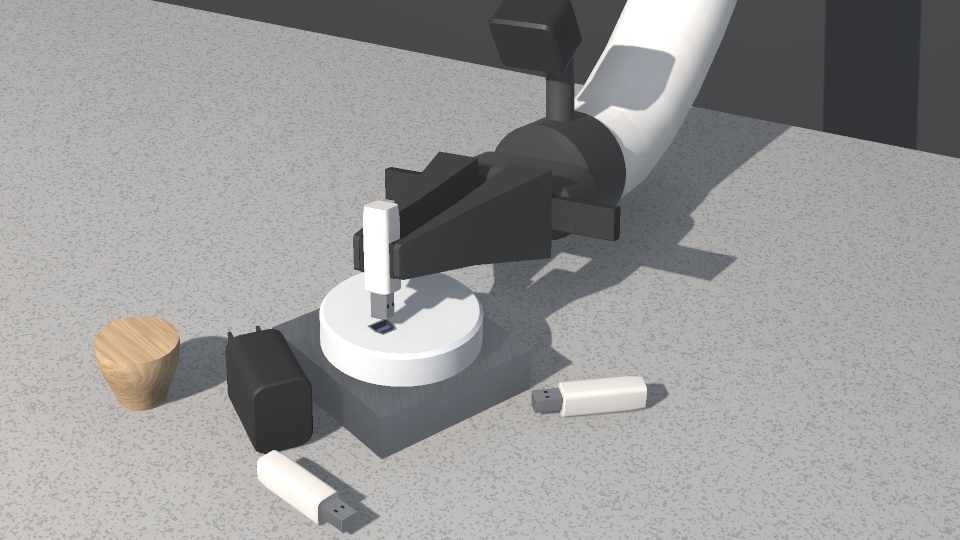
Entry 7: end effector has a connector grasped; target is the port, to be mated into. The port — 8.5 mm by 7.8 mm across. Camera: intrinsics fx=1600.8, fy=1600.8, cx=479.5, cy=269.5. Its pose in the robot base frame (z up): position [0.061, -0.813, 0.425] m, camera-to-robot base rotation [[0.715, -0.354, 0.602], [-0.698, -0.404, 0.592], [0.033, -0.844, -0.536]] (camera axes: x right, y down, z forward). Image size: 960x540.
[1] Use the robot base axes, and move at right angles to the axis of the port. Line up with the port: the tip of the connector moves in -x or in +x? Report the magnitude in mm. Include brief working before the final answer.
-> Move right ≈ -0.1 mm, along [0.75, -0.66, 0.00]
Move away from the camera ≈ -0.1 mm, along [0.66, 0.75, 0.00]
x: -0.1 × 0.75 + -0.1 × 0.66 = -0.1 mm
=> -x, 0.1 mm

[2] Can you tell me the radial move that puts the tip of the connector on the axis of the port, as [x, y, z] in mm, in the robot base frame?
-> [-0.2, 0.0, 0.0]

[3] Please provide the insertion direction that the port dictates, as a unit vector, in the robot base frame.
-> [0.00, 0.00, -1.00]

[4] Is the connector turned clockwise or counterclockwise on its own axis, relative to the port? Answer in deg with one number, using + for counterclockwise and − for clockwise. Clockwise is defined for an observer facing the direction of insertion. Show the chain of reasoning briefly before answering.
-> Across its tip, its midline runs from (376, 314) to (390, 317)
Matched to the port, that would run from (378, 313) to (388, 318)
So it's rolled about 18° counterclockwise
=> 18

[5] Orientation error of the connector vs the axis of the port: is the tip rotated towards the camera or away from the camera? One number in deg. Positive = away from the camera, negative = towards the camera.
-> -13

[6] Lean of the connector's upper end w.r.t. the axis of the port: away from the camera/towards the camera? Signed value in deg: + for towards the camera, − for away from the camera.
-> -13
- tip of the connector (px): (383, 316)
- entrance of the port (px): (383, 327)
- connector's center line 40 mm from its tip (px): (381, 226)
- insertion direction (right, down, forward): [-0.03, 0.84, 0.54]
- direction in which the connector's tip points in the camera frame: [0.00, 0.95, 0.33]
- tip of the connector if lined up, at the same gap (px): (383, 316)
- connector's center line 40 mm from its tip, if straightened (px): (383, 235)
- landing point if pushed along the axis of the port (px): (383, 326)
